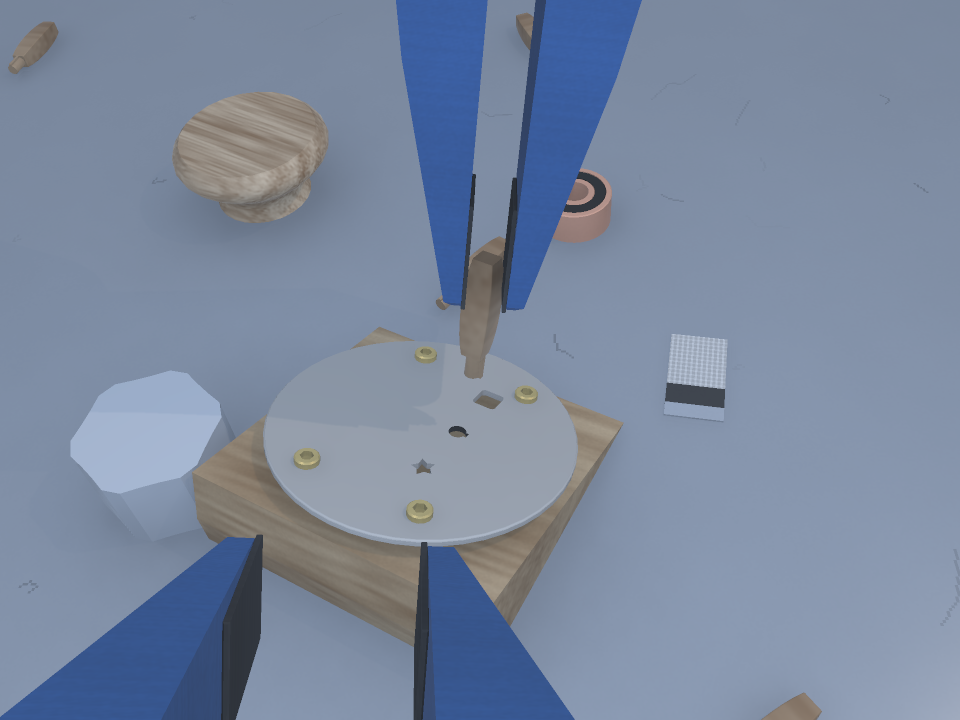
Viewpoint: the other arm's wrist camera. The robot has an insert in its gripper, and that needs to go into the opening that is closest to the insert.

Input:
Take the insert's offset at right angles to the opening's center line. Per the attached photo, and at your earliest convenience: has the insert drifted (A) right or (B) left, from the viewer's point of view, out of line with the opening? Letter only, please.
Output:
A

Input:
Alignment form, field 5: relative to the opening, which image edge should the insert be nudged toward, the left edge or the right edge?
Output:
Left edge

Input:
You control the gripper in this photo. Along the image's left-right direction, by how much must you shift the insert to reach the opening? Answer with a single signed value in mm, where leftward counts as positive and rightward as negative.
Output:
+2.0 mm
